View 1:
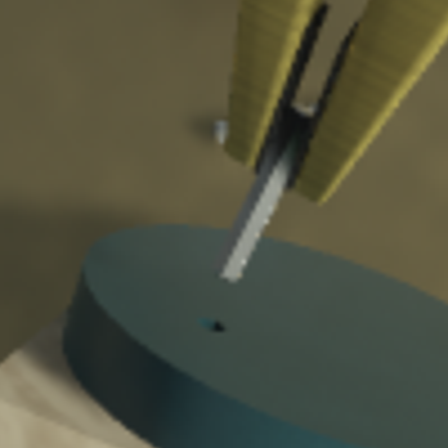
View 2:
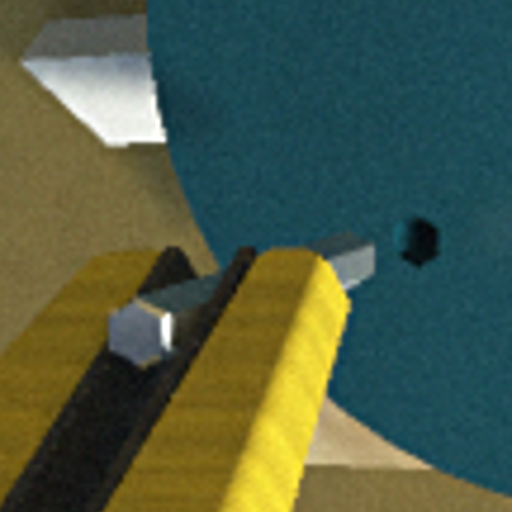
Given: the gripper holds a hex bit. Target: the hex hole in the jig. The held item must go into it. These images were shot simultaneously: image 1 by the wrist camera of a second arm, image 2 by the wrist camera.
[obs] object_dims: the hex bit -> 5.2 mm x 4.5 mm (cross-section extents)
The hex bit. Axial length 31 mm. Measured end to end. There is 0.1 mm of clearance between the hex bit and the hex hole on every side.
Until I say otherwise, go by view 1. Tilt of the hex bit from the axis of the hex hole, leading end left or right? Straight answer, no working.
left

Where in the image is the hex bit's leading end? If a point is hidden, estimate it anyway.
(224, 274)

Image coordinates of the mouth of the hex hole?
(211, 324)

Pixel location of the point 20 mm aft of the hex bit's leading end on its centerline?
(276, 170)

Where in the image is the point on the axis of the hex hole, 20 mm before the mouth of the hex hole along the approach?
(248, 216)

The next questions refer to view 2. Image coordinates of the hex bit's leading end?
(352, 257)

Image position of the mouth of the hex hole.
(416, 240)

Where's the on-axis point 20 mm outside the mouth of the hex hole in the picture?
(281, 281)

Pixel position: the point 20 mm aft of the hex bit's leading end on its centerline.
(227, 301)

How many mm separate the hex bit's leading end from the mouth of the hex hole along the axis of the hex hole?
9.2 mm

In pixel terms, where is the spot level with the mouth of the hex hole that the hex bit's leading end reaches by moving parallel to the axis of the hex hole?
(409, 240)

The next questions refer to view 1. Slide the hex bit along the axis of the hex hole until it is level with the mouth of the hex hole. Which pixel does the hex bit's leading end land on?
(207, 323)
